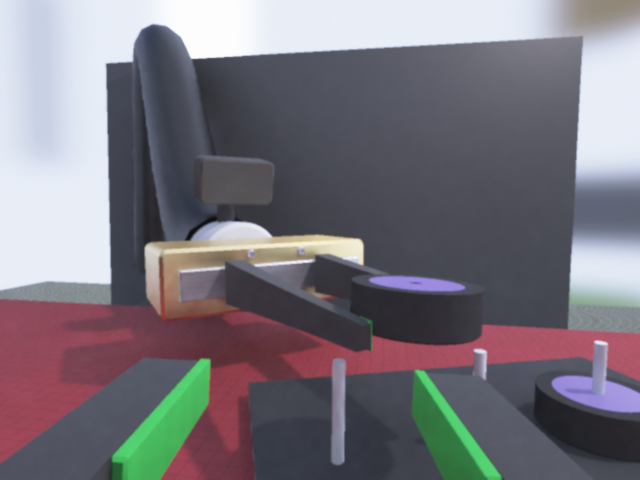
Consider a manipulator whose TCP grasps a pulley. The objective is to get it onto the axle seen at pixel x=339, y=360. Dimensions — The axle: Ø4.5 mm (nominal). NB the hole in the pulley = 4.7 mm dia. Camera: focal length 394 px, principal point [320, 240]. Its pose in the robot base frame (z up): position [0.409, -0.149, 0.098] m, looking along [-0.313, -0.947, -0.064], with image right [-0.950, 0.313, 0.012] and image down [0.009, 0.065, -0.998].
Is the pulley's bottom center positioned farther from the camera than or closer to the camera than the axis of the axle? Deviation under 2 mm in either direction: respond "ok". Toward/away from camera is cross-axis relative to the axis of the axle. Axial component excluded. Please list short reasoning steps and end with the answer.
Bottom at [413, 326], axle at [339, 360]
Gap along the axis ≈ 12.0 mm
Pushed straight on, it lands at [412, 358]
Its miss has a component of 7.5 px farther from the camera
Scale that way ≈ 0.99 px/mm
Offset = 7.5 / 0.99 = 7.6 mm
=> Farther

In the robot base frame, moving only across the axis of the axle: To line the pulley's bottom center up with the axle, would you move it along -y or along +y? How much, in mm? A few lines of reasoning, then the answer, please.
Move right ≈ -26.4 mm, along [-0.89, 0.45, 0.00]
Move farther from the camera ≈ -7.5 mm, along [-0.45, -0.89, 0.00]
y: -26.4 × 0.45 + -7.5 × -0.89 = -5.2 mm
=> -y, 5.2 mm

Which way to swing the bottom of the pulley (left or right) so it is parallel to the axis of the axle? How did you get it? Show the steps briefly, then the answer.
Bottom at [413, 326]
10 mm back along its center line: [414, 299]
If it were straight, that would be at [414, 299]
The difference has a component of 0.9 px right
At about 2.8 px/mm, that's 0.9 / 2.8 = 0.3 mm
Its upper end leans asin(0.3 / 10) = 2° that way, so its bottom points left
=> Right

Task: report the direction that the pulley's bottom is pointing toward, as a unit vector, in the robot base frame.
[0.04, 0.01, -1.00]

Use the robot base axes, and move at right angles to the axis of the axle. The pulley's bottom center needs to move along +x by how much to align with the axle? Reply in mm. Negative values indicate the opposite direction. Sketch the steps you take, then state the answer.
Move right ≈ -26.4 mm, along [-0.89, 0.45, 0.00]
Move farther from the camera ≈ -7.5 mm, along [-0.45, -0.89, 0.00]
x: -26.4 × -0.89 + -7.5 × -0.45 = 26.9 mm
=> 26.9

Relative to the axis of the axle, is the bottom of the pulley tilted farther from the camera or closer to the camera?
Closer

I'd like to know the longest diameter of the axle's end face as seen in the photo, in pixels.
13 px

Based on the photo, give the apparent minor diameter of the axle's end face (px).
5 px

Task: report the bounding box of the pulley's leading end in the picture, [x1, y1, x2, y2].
[349, 311, 481, 346]

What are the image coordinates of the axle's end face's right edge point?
[345, 361]

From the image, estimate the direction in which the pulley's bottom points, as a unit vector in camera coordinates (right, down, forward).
[-0.05, 1.00, 0.04]

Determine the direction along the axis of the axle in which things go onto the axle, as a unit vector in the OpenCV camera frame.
[-0.01, 1.00, 0.06]
